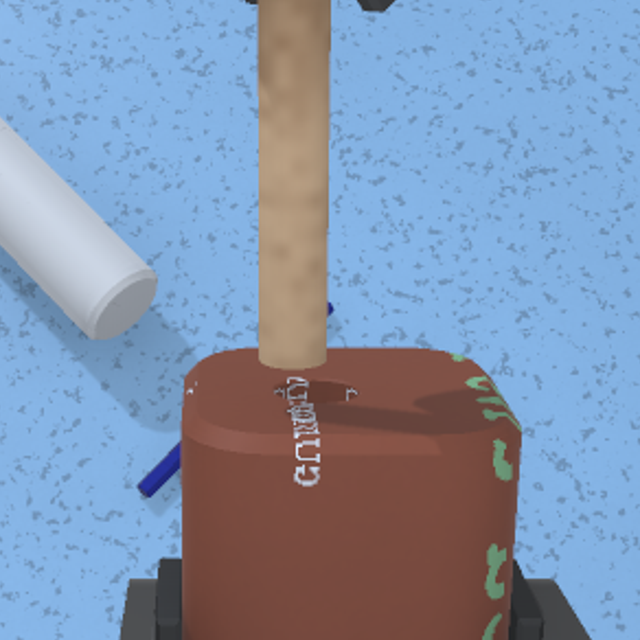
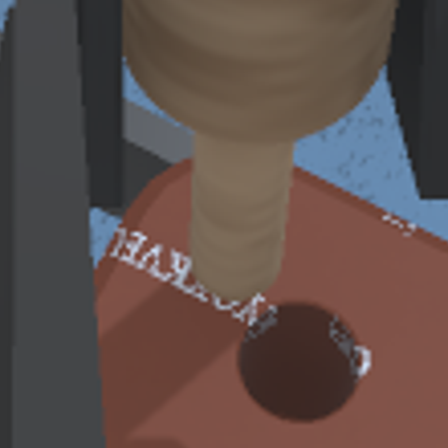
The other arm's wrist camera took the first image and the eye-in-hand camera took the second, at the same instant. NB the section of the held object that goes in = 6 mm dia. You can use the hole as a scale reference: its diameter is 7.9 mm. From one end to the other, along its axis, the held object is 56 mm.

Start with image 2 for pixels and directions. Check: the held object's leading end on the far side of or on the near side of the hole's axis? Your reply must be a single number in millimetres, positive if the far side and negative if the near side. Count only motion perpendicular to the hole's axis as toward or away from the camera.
4.2
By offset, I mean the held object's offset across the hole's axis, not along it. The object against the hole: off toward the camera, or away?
away
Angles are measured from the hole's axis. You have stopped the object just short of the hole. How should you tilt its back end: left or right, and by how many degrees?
Right, 2°
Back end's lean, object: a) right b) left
b
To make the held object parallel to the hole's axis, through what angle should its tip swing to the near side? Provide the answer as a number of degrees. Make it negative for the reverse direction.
-1
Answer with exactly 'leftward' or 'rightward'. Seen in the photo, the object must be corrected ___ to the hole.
rightward
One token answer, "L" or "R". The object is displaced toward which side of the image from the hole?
L
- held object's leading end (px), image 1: (292, 359)
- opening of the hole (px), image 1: (316, 389)
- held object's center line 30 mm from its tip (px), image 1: (294, 9)
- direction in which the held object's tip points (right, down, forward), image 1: [0.01, 0.94, 0.35]
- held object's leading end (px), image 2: (235, 256)
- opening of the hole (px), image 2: (299, 360)
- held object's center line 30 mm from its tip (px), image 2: (251, 49)
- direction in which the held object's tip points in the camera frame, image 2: [0.01, 0.56, 0.83]
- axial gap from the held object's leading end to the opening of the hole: 4.7 mm
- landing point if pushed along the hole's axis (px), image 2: (231, 282)
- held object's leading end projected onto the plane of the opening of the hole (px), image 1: (291, 409)
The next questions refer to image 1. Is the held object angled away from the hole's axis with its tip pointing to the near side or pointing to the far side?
far side
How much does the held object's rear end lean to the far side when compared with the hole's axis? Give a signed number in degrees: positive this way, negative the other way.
-2
